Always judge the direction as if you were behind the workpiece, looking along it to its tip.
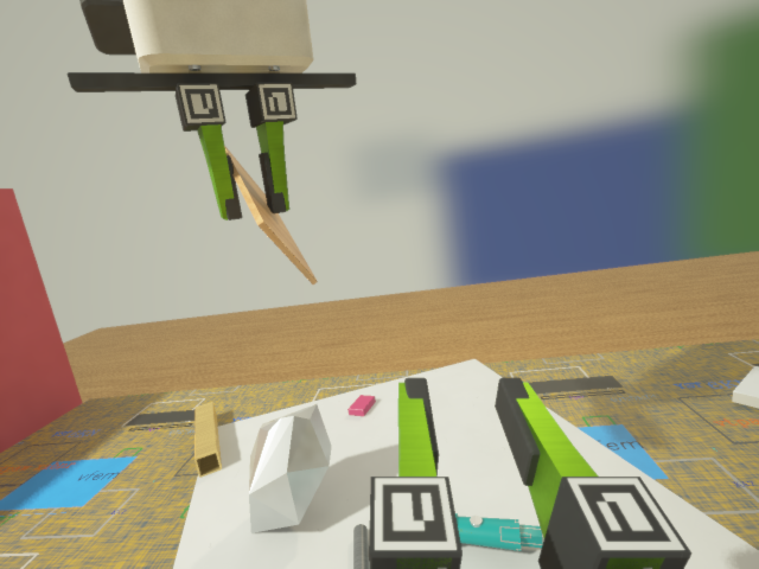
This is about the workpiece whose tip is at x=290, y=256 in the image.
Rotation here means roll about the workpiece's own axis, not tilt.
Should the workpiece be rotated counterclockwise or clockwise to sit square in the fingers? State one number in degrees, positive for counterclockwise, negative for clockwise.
31.4
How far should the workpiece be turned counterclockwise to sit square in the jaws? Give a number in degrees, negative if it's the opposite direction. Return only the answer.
31.4
